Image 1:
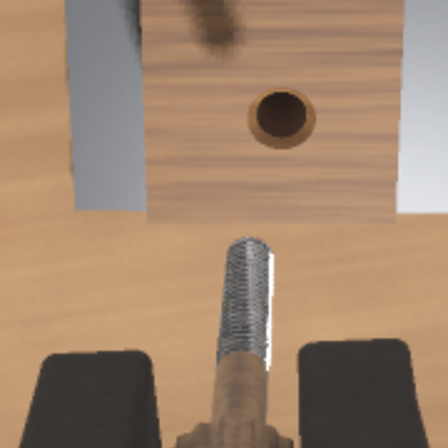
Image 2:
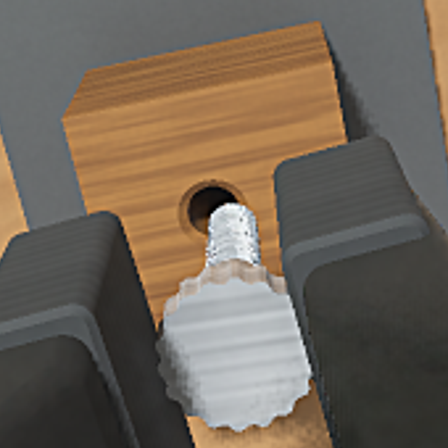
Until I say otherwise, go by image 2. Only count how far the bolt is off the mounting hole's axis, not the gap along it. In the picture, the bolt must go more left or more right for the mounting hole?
More left
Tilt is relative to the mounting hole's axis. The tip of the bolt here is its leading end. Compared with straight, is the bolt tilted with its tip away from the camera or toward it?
It's tilted with its tip away from the camera.
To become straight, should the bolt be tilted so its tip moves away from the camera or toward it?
It should be tilted so its tip moves toward the camera.
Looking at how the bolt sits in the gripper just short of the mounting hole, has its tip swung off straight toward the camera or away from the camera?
Its tip has swung 3° away from the camera.
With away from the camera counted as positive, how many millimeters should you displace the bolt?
5.9 mm
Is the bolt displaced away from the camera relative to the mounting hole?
No
